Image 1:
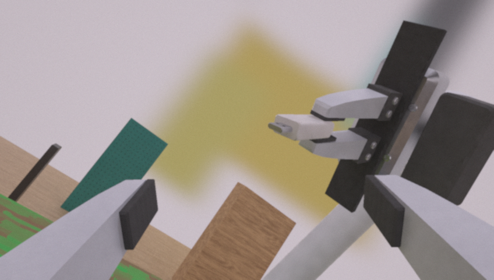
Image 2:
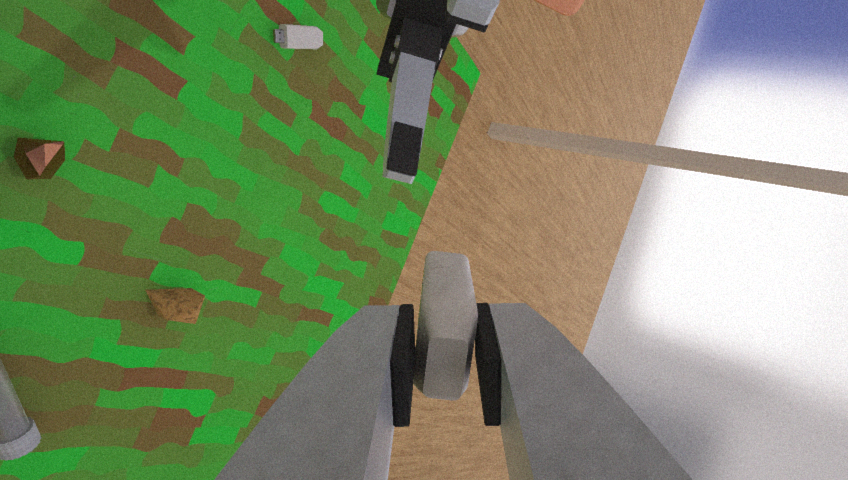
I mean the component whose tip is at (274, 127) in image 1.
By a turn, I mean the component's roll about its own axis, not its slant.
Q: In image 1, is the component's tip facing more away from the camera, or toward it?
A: toward
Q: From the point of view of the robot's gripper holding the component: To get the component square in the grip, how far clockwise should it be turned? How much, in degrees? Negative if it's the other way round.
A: -8
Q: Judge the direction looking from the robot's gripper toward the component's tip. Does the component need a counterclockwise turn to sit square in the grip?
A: yes
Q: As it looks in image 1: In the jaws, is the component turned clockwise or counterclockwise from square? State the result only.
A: counterclockwise
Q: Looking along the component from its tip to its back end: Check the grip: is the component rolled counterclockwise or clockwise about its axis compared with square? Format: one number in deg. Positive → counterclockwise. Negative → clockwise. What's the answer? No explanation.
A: +8
